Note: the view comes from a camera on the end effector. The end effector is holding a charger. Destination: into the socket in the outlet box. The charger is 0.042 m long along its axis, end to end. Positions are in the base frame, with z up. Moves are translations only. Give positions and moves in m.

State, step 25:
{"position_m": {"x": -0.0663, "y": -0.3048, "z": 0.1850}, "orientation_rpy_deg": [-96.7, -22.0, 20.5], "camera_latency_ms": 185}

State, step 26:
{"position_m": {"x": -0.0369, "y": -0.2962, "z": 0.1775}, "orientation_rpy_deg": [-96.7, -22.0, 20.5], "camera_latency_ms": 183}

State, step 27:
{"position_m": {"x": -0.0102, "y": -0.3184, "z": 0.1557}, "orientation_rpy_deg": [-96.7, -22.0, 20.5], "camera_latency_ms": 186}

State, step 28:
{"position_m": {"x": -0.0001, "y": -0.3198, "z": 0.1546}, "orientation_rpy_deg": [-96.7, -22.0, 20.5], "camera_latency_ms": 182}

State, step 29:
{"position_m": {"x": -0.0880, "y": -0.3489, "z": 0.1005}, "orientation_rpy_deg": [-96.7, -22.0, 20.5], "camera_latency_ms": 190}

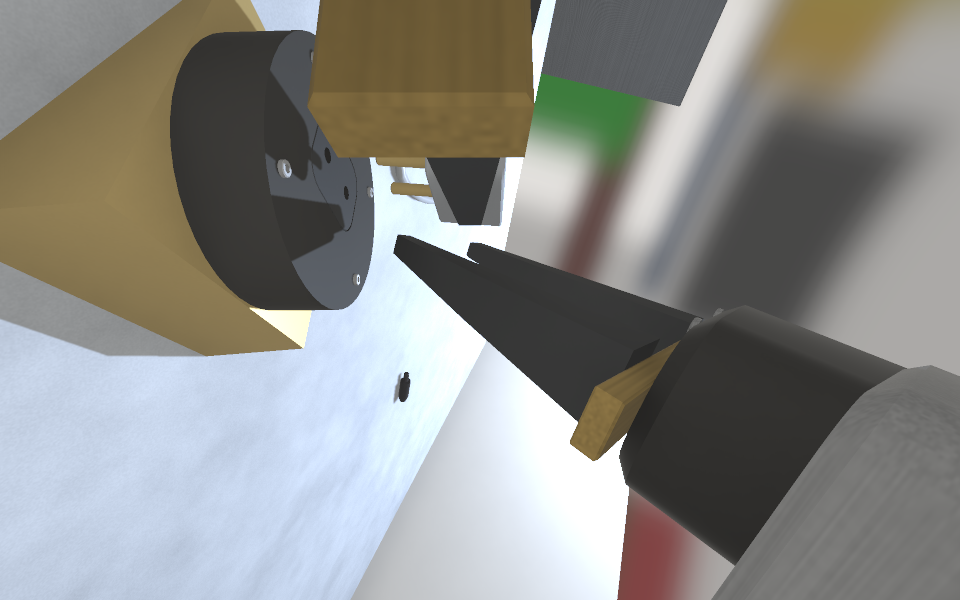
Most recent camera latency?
190 ms

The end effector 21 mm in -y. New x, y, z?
{"x": -0.0880, "y": -0.3699, "z": 0.1005}
